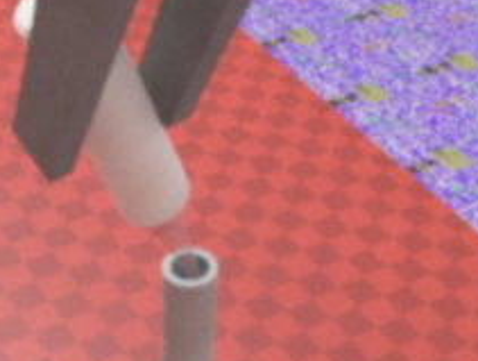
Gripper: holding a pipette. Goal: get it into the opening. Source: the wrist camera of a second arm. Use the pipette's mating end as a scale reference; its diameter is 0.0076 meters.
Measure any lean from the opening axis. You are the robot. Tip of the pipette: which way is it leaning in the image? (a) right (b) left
a

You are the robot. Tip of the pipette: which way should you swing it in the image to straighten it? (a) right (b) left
b

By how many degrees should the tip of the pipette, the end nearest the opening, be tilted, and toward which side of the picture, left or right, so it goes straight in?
17° to the left

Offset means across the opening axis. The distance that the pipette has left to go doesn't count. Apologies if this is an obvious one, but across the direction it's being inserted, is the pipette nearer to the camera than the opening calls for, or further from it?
nearer

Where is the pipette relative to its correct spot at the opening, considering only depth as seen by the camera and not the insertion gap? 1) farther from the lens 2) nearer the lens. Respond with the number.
2

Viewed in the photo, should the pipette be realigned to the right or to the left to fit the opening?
Left

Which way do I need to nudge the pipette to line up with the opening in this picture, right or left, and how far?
Left, 1.3 mm

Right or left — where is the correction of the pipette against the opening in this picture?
Left

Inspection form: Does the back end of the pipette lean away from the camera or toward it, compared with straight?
The back end leans 14° toward the camera.
